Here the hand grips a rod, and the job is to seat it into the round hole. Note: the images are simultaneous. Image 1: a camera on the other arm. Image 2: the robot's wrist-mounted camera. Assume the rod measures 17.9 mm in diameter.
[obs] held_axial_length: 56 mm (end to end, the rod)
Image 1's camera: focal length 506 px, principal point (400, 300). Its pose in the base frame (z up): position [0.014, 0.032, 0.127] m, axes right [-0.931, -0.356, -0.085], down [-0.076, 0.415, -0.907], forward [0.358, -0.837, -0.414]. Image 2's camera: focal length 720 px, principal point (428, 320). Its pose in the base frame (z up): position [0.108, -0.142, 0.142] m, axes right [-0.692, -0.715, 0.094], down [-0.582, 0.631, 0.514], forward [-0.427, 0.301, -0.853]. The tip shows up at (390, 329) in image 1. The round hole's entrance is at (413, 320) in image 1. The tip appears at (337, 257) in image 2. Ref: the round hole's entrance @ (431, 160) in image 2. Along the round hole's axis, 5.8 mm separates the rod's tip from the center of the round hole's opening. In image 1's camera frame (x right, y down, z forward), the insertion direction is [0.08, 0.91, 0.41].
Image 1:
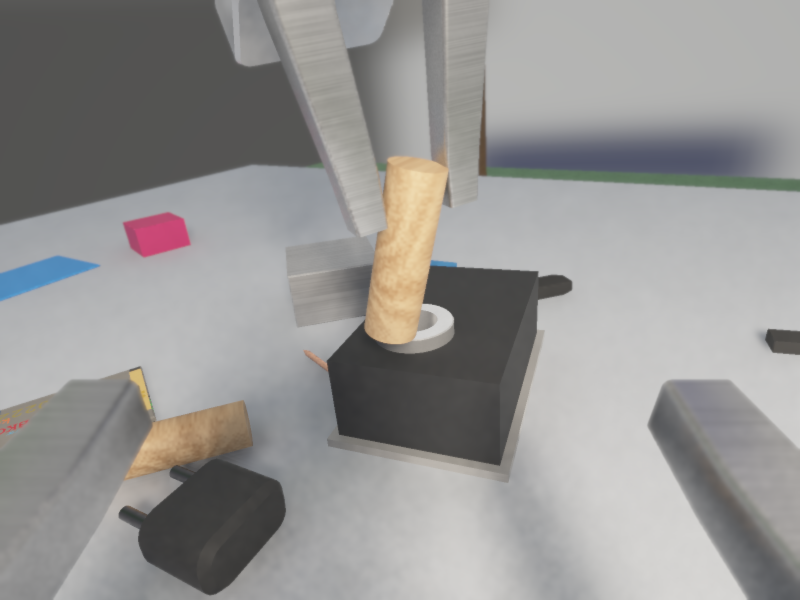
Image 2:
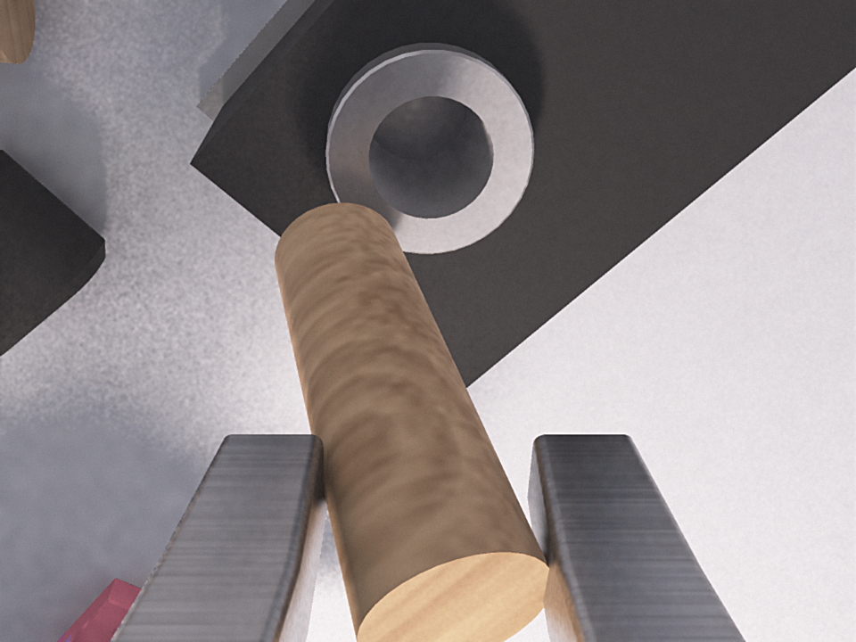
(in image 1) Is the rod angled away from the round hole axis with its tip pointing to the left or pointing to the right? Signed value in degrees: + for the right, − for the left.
-13

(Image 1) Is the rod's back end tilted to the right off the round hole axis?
Yes

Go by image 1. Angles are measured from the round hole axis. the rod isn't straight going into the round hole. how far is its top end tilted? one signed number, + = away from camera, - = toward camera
-4°

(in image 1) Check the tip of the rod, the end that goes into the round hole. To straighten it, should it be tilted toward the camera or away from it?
Toward the camera

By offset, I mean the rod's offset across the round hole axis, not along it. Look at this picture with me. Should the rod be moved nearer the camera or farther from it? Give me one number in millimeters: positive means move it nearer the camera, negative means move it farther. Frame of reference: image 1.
-17 mm

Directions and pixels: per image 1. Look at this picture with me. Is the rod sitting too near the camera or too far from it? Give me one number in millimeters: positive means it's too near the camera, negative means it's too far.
+17 mm
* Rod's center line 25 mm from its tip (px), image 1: (401, 262)
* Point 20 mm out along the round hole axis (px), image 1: (409, 270)
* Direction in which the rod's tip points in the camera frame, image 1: [-0.15, 0.87, 0.46]
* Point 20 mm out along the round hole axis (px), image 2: (447, 214)
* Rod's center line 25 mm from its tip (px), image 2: (376, 374)
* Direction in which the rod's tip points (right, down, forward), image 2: [-0.28, -0.62, 0.73]
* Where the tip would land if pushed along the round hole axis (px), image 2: (337, 240)
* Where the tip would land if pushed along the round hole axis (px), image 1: (392, 344)
